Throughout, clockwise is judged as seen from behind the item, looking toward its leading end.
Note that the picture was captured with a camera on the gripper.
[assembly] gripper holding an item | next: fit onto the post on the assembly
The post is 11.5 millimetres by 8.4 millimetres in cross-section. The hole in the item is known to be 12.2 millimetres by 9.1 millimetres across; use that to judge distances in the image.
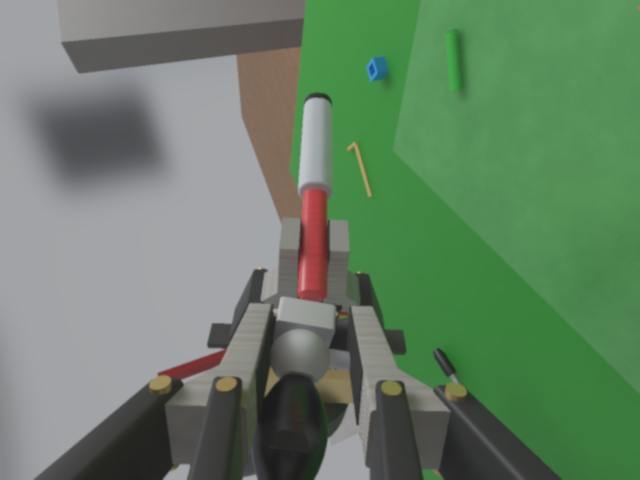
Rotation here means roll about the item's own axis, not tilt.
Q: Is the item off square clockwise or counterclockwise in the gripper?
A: Clockwise
